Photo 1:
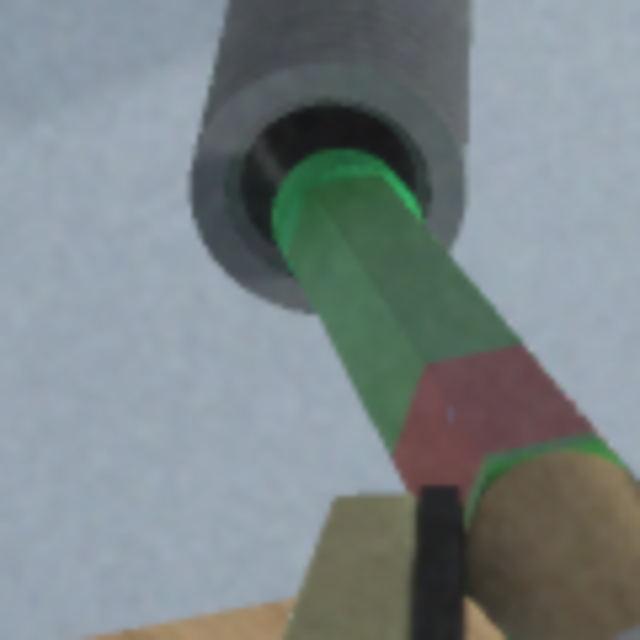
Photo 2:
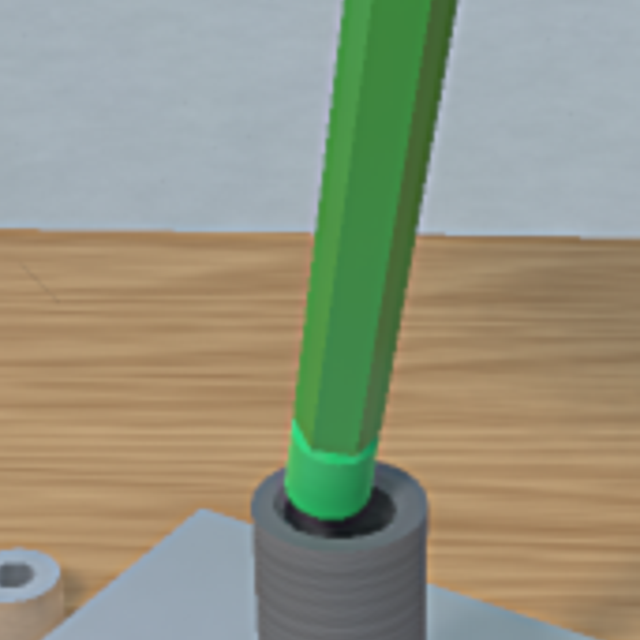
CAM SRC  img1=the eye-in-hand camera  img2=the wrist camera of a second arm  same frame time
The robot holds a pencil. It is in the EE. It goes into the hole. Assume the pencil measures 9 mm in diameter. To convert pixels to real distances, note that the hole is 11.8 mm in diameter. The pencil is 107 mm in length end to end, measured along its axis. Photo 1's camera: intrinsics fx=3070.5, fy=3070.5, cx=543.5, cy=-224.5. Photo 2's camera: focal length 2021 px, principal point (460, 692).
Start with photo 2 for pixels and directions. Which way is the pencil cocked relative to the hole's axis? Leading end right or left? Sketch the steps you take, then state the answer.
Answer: Leading end at (327, 490)
50 mm back along its center line: (383, 117)
If it were straight, that would be at (317, 14)
The difference has a component of 62.7 px right
At about 11.58 px/mm, that's 62.7 / 11.58 = 5.4 mm
Its back end leans asin(5.4 / 50) = 6° that way, so its leading end points left
=> Left

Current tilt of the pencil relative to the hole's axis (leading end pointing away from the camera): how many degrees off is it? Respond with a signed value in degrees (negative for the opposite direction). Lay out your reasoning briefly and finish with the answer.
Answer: If it were straight, the pencil would be seen about 58° from end-on
It's seen about 39° from end-on
Its back end leans 58 - 39 = 19° closer to the camera, so its leading end points farther from the camera
=> 19

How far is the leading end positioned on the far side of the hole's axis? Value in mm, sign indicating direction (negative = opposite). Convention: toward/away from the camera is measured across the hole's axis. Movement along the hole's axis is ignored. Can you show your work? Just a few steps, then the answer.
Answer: Photo 2: leading end at (327, 490), hole at (339, 502)
Photo 1: leading end at (338, 214), hole at (328, 191)
Let g be the gap along the axis, d the offset away from photo 2's camera, and s the offset to the right in photo 2
s ≈ -1.3 mm
In photo 2 it looks 1.2 mm out along the axis: 0.84 g + 0.54 d = 1.2
In photo 1 it looks 0.9 mm across the axis (right is positive): -0.62 d - 0.79 s = 0.9
Solving: g = 1.3 mm, d = 0.2 mm
=> 0.2

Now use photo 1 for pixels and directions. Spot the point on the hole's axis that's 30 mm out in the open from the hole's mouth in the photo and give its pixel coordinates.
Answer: (299, 422)

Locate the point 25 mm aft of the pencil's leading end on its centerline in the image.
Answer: (381, 278)

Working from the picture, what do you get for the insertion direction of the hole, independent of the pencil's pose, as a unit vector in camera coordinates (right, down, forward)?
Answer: [-0.01, -0.31, 0.95]

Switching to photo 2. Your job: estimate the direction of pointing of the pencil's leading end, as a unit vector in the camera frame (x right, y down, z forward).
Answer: [-0.15, 0.54, 0.83]

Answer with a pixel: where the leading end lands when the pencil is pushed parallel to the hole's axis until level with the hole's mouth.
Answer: (327, 501)

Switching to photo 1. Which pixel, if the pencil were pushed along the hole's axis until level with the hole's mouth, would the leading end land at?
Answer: (339, 205)

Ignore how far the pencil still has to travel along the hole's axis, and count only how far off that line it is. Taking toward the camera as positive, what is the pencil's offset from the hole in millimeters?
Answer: -0.9 mm

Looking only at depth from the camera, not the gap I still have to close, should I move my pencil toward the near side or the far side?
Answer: Toward the near side.
